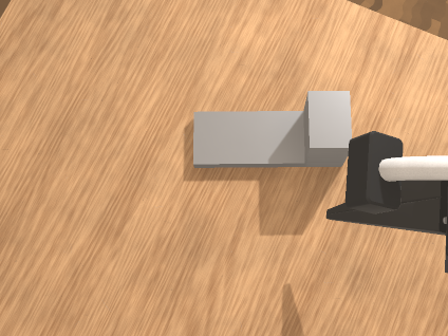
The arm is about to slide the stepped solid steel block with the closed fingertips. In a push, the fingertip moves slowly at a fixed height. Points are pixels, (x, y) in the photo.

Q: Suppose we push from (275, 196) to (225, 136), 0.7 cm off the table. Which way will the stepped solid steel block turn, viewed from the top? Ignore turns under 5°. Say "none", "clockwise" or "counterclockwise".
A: clockwise
